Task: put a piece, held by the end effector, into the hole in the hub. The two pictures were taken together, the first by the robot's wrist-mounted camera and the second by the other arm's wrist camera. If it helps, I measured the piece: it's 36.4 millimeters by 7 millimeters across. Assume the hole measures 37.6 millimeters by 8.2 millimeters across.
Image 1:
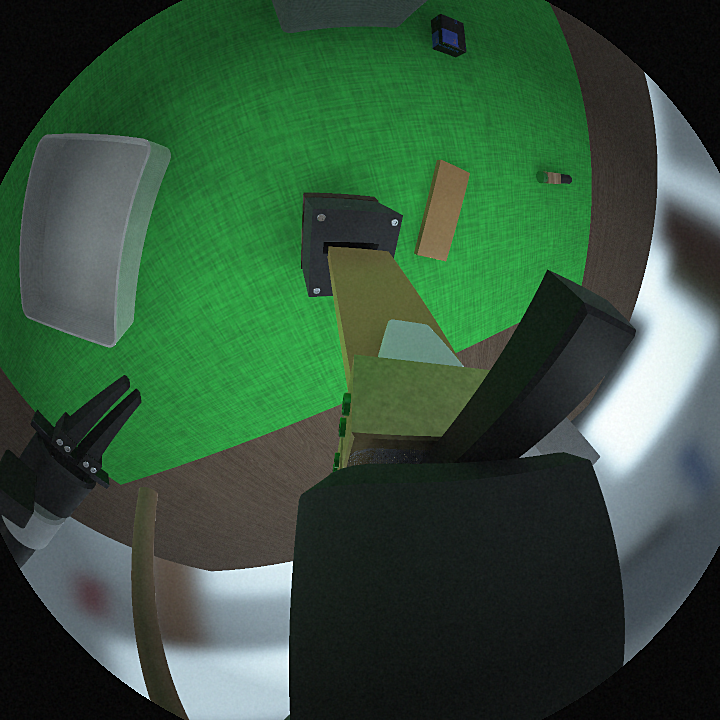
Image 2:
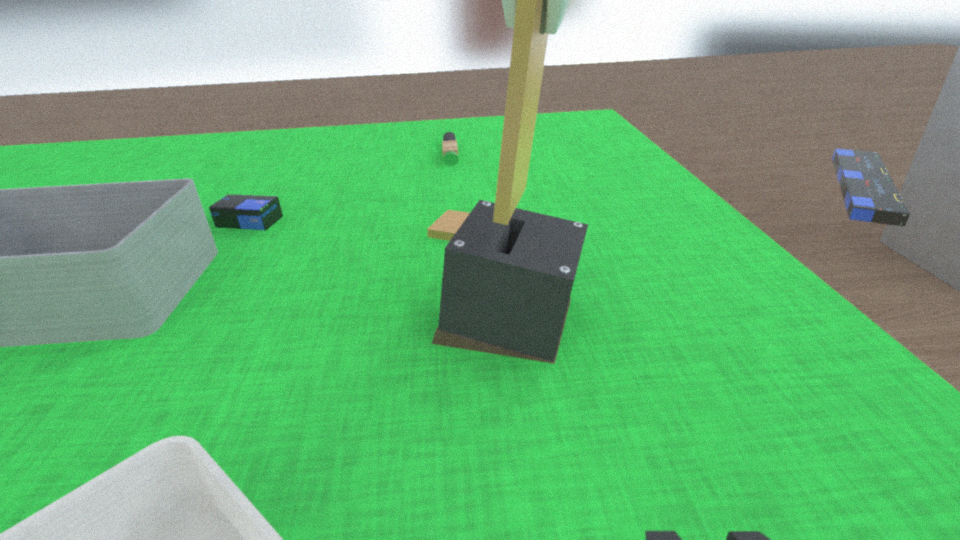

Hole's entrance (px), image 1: [351, 248]
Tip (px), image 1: [358, 253]
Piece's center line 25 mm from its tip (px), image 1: [365, 270]
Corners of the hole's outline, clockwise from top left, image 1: [323, 242], [378, 243], [376, 254], [322, 253]
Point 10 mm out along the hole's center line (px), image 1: [355, 253]
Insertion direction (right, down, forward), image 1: [-0.29, -0.69, 0.66]
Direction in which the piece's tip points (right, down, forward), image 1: [-0.17, -0.70, 0.69]
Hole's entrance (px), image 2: [510, 235]
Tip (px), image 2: [510, 204]
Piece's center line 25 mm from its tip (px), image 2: [516, 159]
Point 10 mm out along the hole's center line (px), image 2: [513, 218]
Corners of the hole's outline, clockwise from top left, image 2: [511, 218], [525, 221], [509, 254], [493, 250]
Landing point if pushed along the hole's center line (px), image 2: [505, 234]
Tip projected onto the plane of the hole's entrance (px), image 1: [351, 244]
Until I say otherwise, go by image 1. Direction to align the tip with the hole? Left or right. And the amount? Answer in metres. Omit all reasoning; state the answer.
0.0000 m
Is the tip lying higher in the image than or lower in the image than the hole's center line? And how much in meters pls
0.0026 m higher
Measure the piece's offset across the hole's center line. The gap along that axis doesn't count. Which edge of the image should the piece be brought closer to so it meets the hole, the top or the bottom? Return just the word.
bottom
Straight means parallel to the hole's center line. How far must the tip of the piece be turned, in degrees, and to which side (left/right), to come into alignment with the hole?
7 degrees, left
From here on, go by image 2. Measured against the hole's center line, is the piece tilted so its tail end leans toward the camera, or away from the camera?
Toward
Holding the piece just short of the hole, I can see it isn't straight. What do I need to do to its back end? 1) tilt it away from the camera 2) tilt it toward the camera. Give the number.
1
